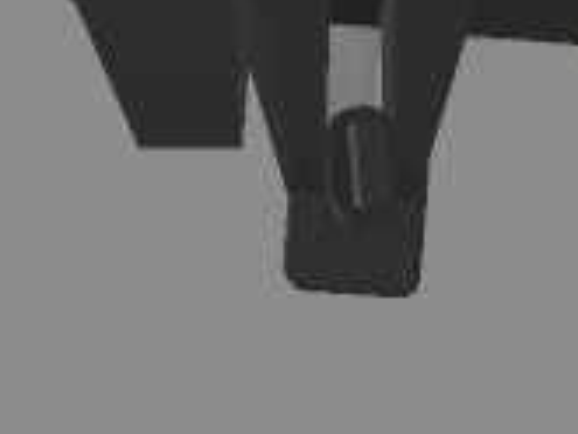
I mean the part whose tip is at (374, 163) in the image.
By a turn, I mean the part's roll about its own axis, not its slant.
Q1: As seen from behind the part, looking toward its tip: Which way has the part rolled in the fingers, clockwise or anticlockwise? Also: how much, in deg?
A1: Clockwise, 10 degrees

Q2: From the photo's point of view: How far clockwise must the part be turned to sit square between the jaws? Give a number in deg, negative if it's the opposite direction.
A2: 10

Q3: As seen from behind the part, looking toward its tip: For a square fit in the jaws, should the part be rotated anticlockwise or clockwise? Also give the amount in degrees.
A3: Anticlockwise, 10 degrees
